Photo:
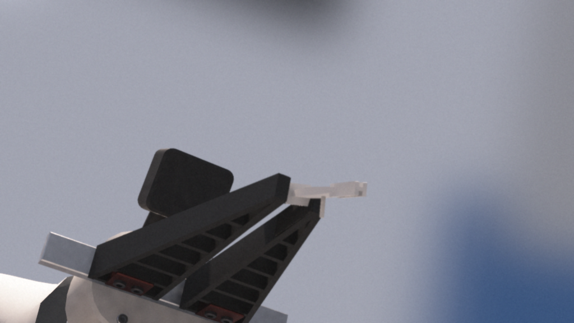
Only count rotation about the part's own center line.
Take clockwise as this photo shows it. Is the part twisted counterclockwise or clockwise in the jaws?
counterclockwise
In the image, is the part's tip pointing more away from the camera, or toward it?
toward
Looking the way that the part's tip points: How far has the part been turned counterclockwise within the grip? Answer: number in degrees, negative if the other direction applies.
-14
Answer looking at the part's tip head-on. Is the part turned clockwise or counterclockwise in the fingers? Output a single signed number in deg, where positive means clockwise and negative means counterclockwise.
-14
